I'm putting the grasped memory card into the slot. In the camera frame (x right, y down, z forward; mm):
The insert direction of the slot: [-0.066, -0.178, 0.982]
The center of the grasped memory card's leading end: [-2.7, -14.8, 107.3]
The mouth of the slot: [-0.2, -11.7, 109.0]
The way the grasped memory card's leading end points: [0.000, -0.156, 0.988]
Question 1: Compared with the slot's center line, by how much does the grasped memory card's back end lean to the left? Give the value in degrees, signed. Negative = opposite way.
3.8

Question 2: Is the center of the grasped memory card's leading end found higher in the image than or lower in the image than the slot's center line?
Higher

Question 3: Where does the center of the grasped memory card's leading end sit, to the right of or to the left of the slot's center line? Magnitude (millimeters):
3 mm left

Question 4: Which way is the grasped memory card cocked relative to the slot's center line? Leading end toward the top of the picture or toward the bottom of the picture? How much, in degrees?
1.3 degrees down
